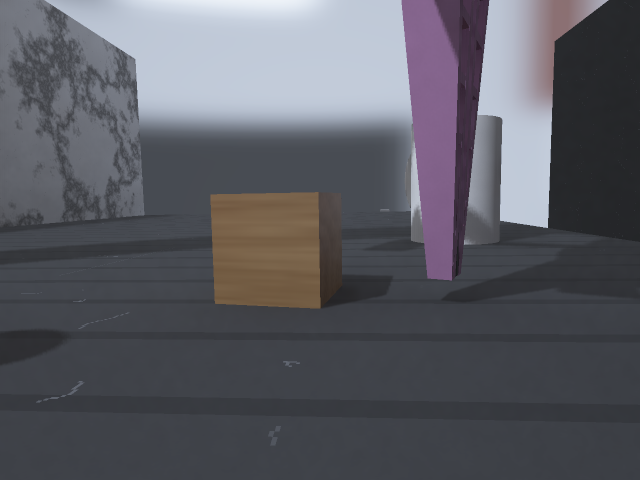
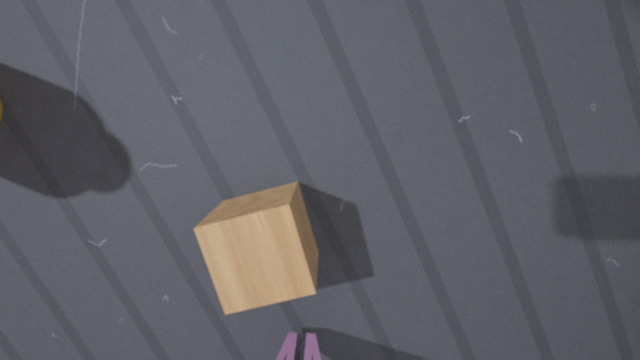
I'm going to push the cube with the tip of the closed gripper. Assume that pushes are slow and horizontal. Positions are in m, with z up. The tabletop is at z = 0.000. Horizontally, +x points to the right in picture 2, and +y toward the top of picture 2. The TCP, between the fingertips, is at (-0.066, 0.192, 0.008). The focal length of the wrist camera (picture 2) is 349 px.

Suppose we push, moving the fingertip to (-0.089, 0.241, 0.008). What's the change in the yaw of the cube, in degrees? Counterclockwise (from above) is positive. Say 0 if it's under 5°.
-19

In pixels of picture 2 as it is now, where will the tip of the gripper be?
(251, 247)

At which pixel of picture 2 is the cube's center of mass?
(264, 242)
